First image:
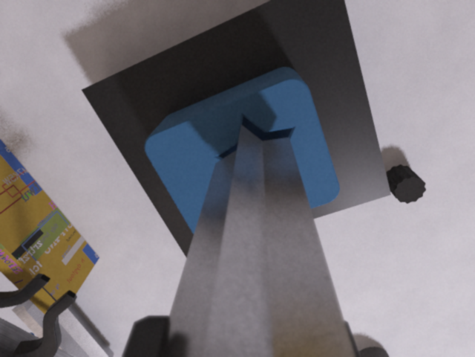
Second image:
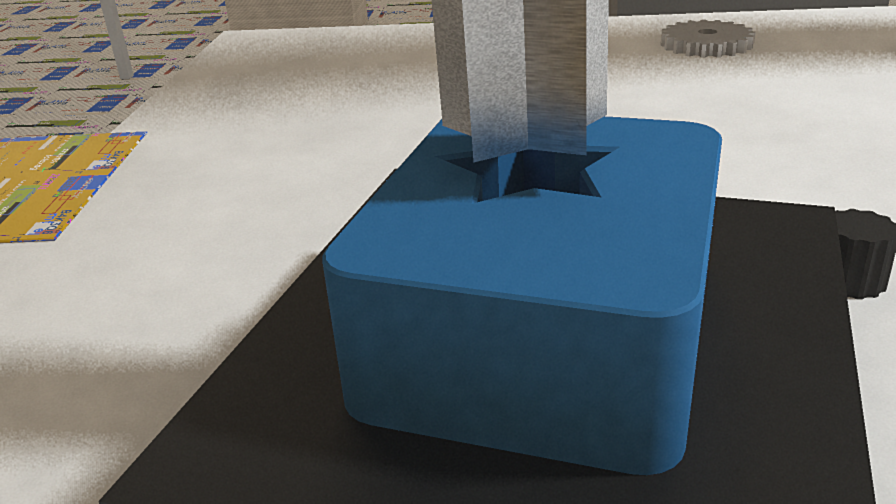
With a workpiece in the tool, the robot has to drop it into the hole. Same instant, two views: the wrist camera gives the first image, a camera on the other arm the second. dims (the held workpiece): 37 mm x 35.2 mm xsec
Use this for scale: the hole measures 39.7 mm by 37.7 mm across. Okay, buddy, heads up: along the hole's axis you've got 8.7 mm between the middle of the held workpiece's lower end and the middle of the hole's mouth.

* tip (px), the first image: (255, 161)
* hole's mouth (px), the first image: (258, 154)
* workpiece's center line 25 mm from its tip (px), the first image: (255, 185)
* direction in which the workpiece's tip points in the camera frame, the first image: [0.04, -0.43, 0.90]
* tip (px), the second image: (525, 130)
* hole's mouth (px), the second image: (529, 163)
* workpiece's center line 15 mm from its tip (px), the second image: (523, 63)
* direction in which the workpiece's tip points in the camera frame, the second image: [0.08, 0.87, 0.49]
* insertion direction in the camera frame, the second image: [0.06, 0.86, 0.50]
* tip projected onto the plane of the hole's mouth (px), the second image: (526, 166)
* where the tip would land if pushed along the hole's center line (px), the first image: (255, 154)

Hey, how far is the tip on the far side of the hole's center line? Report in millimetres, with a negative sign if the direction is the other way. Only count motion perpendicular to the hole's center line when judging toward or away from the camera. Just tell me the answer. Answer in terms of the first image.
0

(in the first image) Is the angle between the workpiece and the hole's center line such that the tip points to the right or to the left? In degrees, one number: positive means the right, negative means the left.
0

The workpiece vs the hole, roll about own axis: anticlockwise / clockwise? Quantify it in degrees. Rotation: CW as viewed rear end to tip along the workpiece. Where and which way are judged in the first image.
1 deg clockwise

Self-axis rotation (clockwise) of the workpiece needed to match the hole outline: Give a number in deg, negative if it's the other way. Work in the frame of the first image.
-1

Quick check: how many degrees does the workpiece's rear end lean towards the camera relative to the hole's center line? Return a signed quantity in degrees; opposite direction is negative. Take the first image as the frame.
1

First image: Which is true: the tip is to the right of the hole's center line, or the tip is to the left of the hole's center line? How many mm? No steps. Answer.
2 mm left
